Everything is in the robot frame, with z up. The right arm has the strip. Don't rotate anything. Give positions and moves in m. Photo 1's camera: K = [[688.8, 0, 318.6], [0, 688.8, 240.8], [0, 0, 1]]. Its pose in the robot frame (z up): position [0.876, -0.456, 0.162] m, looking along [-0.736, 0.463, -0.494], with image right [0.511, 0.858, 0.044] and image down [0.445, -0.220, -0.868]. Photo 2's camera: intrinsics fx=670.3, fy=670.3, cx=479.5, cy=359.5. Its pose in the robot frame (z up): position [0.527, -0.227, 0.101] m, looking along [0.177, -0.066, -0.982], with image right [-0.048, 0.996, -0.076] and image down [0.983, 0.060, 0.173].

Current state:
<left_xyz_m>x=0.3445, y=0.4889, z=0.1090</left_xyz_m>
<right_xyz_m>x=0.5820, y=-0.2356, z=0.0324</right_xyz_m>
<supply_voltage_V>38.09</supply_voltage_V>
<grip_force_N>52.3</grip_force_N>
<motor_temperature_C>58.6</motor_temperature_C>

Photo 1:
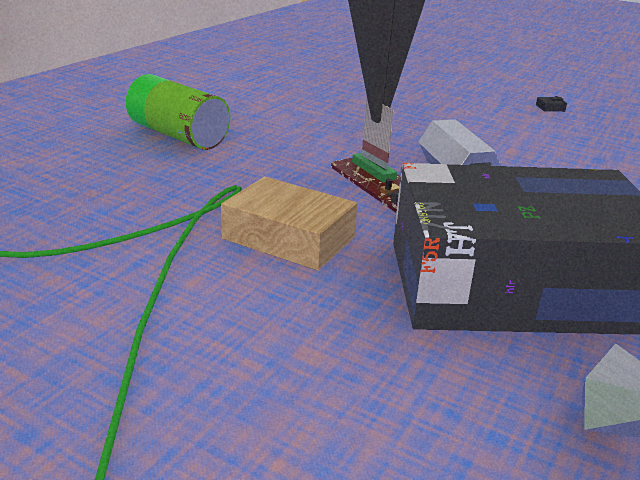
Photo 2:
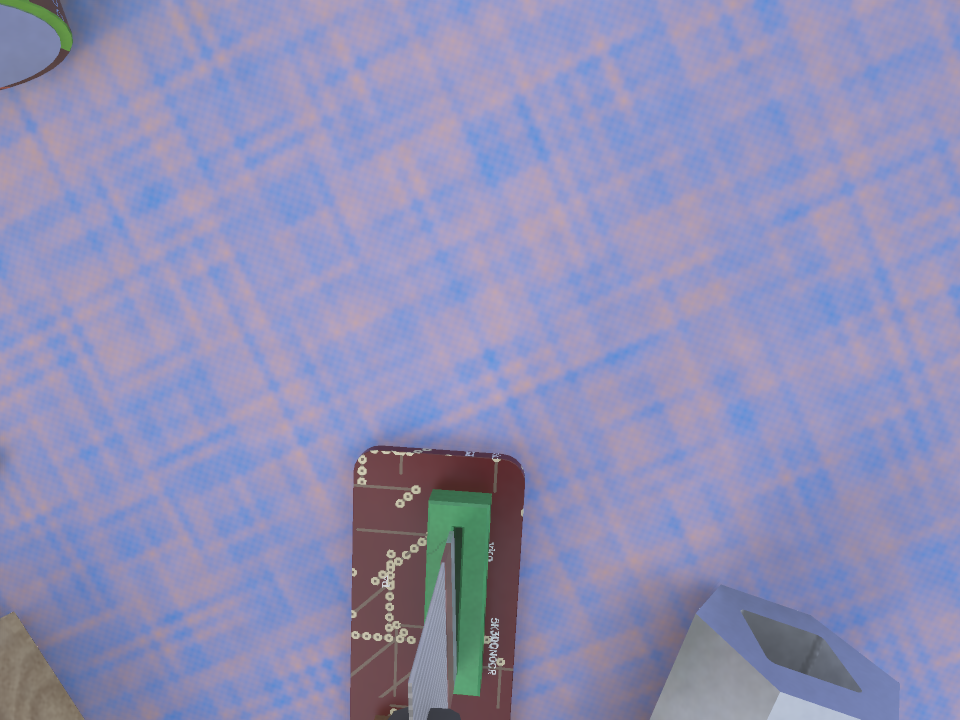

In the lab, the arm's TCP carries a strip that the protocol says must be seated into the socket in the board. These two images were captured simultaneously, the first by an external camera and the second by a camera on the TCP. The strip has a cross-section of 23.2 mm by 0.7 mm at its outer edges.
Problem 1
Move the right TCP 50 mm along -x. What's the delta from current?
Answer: x=-0.0500, y=0.0000, z=0.0000
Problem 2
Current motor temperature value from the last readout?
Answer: 58.6 C
